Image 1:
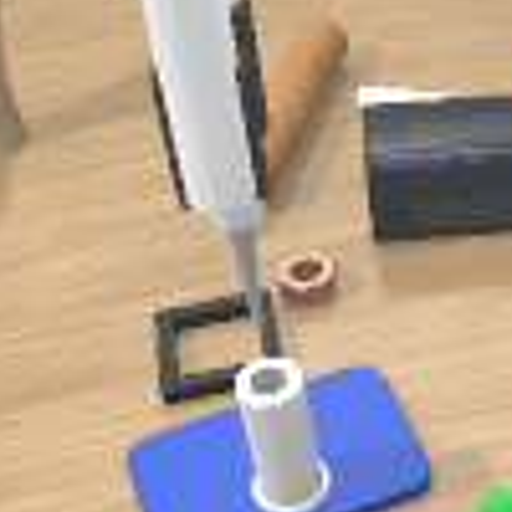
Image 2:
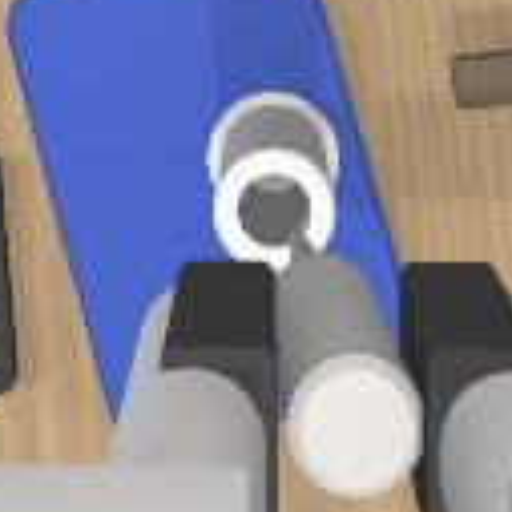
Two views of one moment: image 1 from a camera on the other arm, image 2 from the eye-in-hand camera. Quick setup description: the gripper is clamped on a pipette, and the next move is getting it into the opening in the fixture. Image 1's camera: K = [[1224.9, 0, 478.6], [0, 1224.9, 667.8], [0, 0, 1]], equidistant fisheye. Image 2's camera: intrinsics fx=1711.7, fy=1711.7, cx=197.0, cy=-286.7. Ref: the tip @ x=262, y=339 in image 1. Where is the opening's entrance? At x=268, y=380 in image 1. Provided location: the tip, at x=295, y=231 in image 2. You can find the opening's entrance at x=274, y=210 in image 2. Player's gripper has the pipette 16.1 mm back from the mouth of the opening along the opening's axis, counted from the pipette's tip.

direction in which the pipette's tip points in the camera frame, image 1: [0.00, 0.47, 0.88]
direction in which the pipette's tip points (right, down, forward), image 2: [-0.01, 0.09, 1.00]
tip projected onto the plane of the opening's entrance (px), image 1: x=272, y=388
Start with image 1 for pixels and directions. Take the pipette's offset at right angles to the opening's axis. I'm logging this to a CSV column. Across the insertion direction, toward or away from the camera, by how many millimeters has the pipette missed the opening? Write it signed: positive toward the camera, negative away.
3
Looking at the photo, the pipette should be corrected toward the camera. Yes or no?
No
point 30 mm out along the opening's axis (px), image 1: x=248, y=287
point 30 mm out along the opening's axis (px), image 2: x=275, y=264
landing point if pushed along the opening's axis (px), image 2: x=293, y=204
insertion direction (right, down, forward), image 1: [0.02, 0.51, 0.86]
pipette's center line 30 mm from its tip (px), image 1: x=243, y=242
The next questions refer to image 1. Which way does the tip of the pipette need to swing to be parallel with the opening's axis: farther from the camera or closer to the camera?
closer
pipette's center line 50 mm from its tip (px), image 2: x=329, y=339
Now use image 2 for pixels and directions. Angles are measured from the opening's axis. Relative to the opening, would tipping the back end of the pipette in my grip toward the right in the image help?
No
